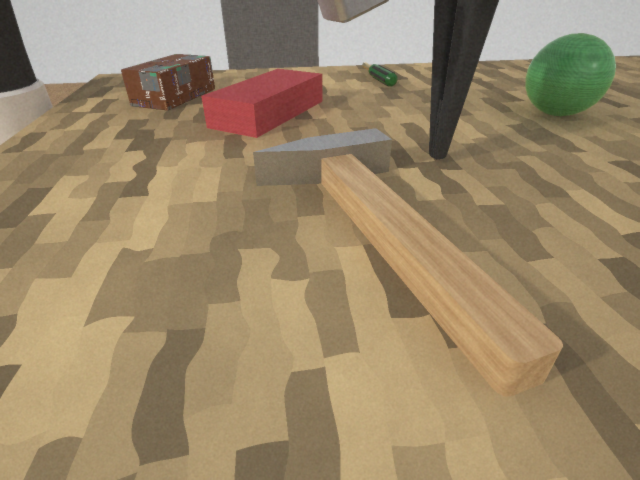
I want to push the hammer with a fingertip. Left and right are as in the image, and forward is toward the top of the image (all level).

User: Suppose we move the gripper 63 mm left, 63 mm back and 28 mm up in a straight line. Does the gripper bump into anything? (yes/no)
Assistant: no
